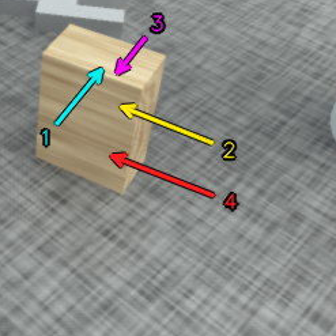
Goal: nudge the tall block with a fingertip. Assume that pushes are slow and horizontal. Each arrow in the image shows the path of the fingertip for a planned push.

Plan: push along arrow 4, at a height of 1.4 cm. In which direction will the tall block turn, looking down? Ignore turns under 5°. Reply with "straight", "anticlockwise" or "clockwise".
clockwise
